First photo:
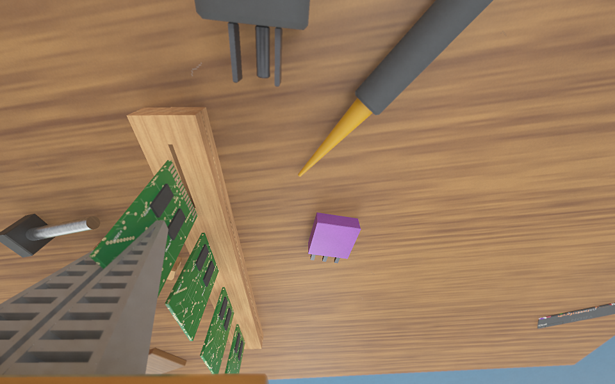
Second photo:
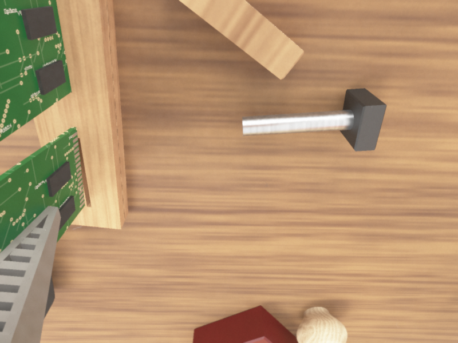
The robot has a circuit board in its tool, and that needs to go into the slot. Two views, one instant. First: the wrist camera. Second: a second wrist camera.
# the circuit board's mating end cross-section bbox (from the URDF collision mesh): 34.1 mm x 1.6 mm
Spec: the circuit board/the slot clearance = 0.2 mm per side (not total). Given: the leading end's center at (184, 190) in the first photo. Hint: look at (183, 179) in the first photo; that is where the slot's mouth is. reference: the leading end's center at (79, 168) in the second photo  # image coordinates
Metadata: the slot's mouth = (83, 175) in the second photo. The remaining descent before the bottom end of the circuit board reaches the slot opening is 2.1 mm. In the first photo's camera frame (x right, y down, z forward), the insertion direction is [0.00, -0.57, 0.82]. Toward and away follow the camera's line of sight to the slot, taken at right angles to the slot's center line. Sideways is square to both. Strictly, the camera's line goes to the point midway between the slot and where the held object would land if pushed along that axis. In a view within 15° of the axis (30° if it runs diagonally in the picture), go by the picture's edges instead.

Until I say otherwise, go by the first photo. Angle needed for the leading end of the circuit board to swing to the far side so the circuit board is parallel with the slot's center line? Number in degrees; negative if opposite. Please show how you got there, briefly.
If it were straight, the circuit board would be seen about 43° from end-on
It's seen about 49° from end-on
Its tail end leans 49 - 43 = 6° to the far side, so its leading end points to the near side
Final answer: +6

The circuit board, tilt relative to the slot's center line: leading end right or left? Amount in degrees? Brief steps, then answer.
Leading end at (184, 190)
10 mm back along its center line: (175, 205)
If it were straight, that would be at (174, 203)
The difference has a component of 2.0 px right
At about 2.53 px/mm, that's 2.0 / 2.53 = 0.8 mm
Its tail end leans asin(0.8 / 10) = 5° that way, so its leading end points left
Final answer: Left, 5°

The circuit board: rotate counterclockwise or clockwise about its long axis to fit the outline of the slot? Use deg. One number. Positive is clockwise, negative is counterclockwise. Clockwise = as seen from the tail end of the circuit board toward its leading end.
0

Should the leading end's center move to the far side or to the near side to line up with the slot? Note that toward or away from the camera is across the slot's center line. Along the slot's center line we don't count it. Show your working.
The first photo: leading end at (184, 190), slot at (183, 179)
The second photo: leading end at (79, 168), slot at (83, 175)
Let g be the gap along the axis, d the offset away from the first photo's camera, and s the offset to the right in the first photo
s ≈ 3.4 mm
In the first photo it looks 3.9 mm out along the axis: 0.66 g + 0.75 d - 0.02 s = 3.9
In the second photo it looks -1.4 mm out along the axis: 0.69 g - 0.71 d - 0.14 s = -1.4
Solving: g = 2.2 mm, d = 3.4 mm
Final answer: Near side
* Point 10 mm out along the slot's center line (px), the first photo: (172, 191)
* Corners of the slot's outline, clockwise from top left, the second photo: (74, 137), (79, 138), (91, 207), (87, 206)
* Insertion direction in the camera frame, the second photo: [0.00, -0.56, 0.83]
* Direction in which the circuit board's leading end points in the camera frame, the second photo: [-0.03, -0.47, 0.88]
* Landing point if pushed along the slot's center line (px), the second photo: (81, 165)
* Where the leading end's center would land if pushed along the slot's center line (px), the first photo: (186, 187)

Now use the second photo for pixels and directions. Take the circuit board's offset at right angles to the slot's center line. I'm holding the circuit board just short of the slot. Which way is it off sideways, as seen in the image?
Left.

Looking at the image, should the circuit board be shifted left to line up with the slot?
No

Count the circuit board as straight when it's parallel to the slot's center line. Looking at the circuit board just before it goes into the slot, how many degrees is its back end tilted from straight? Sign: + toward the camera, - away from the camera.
+6°

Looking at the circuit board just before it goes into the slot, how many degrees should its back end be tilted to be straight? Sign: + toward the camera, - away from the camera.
-6°
